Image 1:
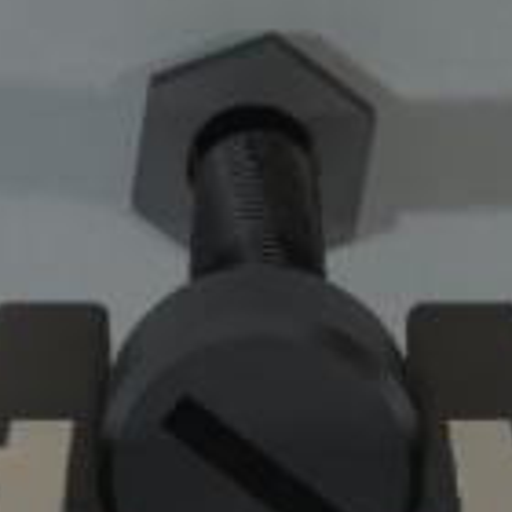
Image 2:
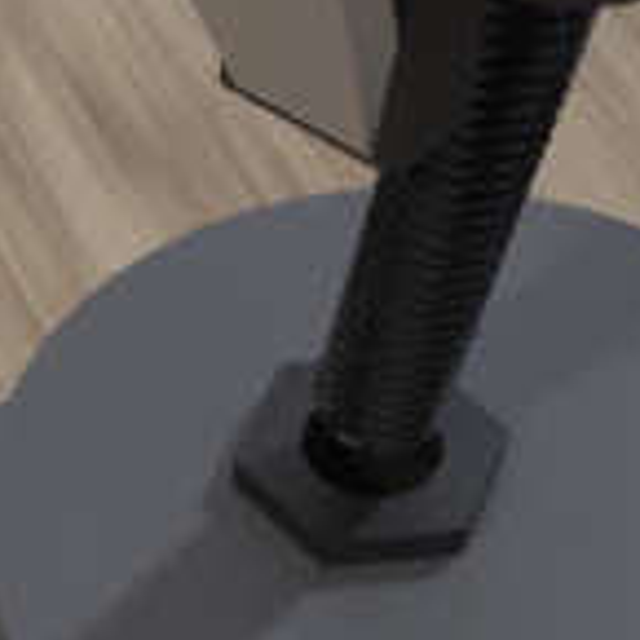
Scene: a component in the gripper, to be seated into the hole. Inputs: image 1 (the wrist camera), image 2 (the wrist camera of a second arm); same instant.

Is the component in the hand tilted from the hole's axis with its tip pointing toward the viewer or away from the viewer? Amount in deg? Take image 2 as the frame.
3 degrees away
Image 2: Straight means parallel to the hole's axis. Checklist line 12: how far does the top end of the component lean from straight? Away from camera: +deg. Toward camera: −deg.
-3°
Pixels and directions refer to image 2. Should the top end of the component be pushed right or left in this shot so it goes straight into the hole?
Left.
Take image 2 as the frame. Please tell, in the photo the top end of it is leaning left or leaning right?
right
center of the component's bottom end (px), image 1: (256, 188)
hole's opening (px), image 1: (252, 165)
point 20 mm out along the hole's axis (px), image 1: (255, 306)
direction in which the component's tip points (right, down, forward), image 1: [0.00, -0.16, 0.99]
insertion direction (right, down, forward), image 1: [0.00, -0.28, 0.96]
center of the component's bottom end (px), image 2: (376, 404)
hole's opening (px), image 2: (371, 443)
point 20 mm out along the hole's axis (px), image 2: (415, 191)
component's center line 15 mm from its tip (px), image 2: (436, 230)
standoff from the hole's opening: 4 mm
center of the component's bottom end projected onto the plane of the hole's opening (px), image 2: (369, 445)
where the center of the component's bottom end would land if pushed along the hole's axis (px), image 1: (256, 165)
